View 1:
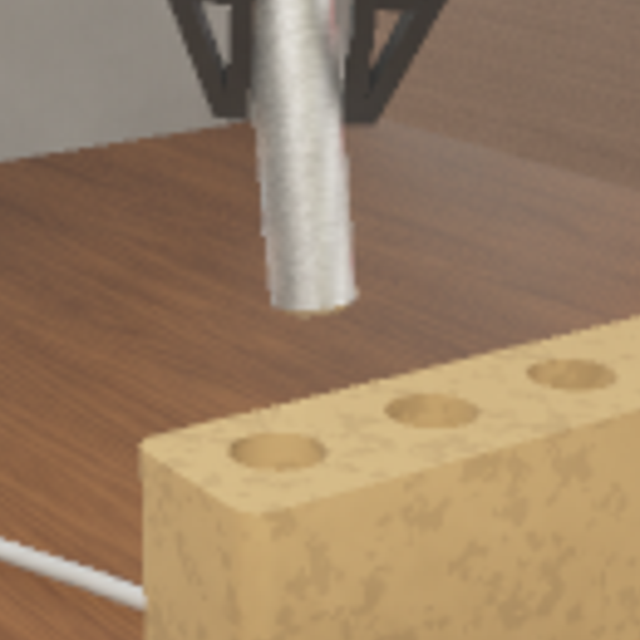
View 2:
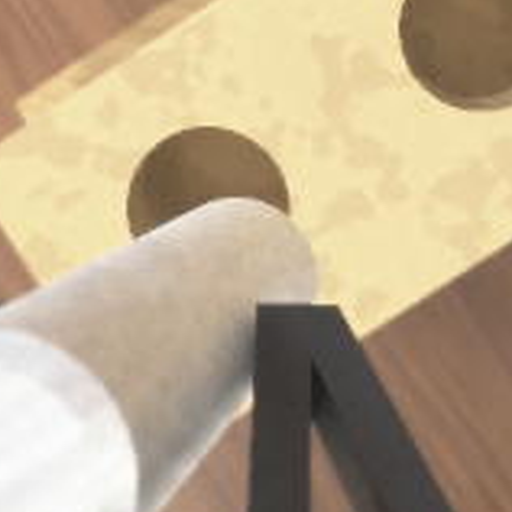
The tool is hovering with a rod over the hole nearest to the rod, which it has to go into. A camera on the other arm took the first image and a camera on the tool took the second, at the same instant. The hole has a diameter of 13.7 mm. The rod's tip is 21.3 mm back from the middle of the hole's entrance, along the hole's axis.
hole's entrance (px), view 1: (277,451)
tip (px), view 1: (314,307)
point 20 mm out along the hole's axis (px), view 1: (279,313)
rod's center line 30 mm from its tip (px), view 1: (295,80)
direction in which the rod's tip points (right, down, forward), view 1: [0.10, 0.95, 0.30]
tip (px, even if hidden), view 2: (240,277)
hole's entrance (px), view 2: (208,208)
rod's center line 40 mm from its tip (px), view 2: (83,405)
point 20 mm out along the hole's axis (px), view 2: (177,257)
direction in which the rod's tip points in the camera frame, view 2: [0.14, 0.05, 0.99]
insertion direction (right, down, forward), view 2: [0.05, -0.01, 1.00]
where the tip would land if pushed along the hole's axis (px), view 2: (263,222)
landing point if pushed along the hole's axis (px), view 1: (311,454)
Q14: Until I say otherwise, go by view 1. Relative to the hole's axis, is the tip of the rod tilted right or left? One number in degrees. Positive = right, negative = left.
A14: 5
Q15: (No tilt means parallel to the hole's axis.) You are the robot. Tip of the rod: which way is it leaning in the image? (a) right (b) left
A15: a
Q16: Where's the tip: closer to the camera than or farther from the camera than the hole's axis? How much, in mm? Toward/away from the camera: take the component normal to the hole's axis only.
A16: closer, 1.0 mm
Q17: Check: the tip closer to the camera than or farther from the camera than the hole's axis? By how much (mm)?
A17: closer, 1.0 mm
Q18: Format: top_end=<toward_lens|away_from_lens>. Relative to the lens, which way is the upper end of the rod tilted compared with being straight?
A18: top_end=away_from_lens
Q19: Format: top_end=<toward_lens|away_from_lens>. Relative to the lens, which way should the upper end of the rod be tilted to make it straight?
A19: top_end=toward_lens
